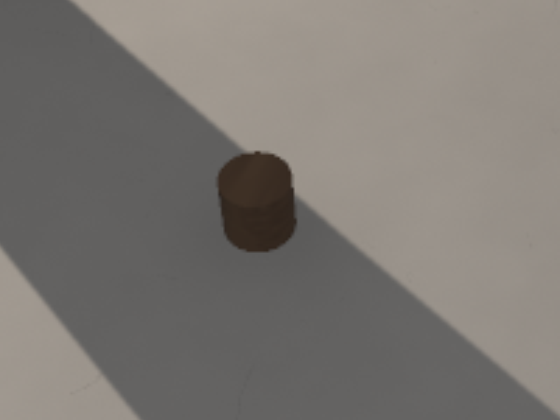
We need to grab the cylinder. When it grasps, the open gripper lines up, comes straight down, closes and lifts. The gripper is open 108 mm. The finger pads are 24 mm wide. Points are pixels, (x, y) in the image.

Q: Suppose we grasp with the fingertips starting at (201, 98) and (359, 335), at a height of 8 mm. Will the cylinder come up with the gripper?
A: Yes
